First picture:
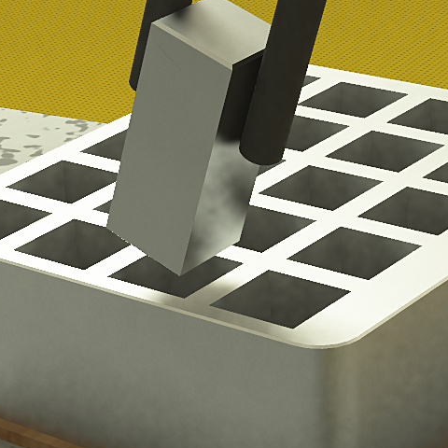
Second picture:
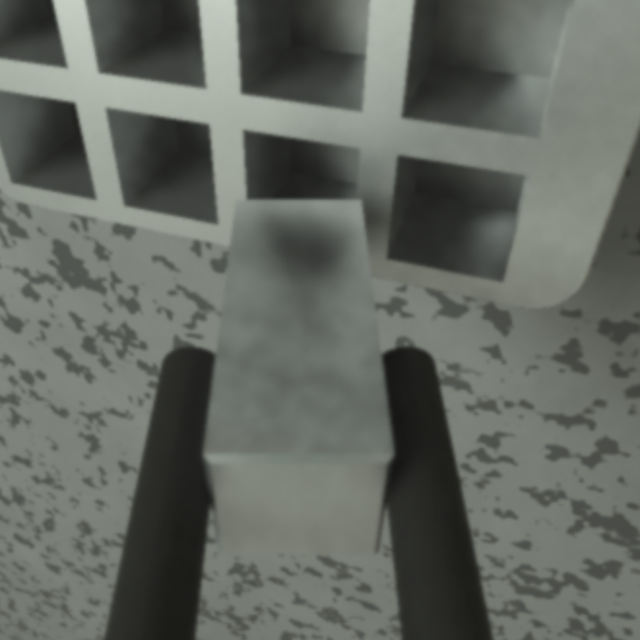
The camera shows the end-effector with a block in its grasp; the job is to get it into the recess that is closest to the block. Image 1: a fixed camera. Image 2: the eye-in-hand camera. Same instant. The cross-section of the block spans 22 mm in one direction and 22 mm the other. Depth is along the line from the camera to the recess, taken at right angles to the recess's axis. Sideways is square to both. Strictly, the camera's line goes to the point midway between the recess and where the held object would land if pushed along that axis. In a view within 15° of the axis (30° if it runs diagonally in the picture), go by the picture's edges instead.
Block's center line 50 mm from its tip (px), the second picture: (298, 473)
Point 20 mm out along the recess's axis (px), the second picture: (262, 248)
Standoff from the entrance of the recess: 1.10 cm
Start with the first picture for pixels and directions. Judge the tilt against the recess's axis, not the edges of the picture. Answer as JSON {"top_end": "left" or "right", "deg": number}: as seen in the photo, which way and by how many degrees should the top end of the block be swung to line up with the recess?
{"top_end": "left", "deg": 14.1}
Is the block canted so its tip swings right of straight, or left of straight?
Left
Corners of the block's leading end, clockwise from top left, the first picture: (109, 230), (165, 199), (233, 243), (178, 276)
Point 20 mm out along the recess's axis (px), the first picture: (170, 190)
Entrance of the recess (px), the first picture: (175, 269)
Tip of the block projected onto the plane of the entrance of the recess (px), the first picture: (174, 280)
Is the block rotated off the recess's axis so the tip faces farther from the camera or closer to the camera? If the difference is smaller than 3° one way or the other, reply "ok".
Farther
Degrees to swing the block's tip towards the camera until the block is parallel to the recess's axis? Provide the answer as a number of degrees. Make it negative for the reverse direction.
13.4
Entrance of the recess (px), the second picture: (299, 193)
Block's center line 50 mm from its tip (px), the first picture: (218, 51)
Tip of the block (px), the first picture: (172, 236)
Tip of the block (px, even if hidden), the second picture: (298, 248)
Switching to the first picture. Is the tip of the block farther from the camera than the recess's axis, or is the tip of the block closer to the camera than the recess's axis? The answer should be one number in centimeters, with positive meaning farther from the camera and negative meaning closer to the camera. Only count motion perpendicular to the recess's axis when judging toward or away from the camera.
-0.62
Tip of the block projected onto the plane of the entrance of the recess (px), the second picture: (317, 218)
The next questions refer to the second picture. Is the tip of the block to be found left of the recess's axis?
No
